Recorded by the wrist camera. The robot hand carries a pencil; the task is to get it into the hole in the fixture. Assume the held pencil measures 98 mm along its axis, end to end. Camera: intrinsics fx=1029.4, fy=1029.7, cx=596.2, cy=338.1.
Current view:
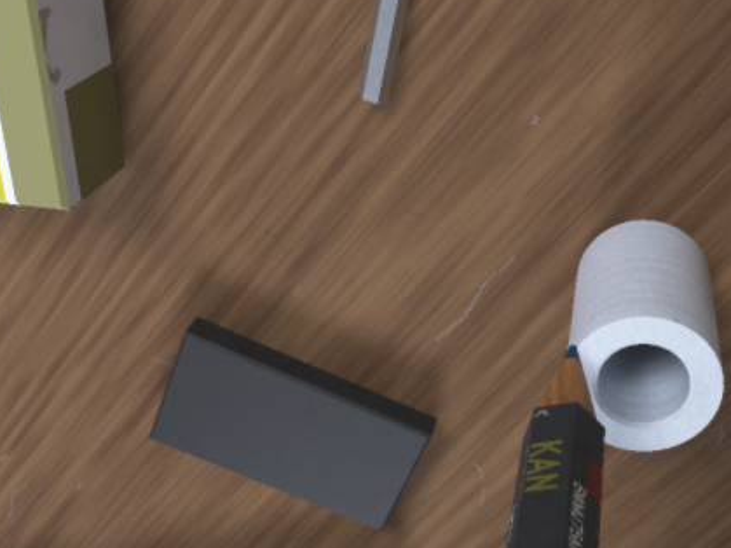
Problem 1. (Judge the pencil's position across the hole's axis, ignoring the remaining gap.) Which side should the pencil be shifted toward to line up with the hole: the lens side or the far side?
the far side

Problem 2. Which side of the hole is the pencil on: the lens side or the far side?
the lens side

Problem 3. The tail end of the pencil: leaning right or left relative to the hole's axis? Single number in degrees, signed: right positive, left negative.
0

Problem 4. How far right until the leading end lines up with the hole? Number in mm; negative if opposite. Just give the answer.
+10

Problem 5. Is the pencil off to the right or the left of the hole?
It's off to the left.

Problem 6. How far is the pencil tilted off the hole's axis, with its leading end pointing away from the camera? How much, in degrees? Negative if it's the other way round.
-4

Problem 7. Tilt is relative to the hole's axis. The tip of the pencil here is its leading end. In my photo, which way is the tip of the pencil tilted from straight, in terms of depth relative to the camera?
Toward the camera
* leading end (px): (573, 347)
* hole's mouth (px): (643, 386)
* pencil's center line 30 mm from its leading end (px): (557, 489)
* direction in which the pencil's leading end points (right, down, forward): [0.04, -0.55, 0.83]
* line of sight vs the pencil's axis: 34°

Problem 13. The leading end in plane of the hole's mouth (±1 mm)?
yes
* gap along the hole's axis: 0 mm
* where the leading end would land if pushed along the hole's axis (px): (573, 347)
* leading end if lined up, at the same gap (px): (643, 387)
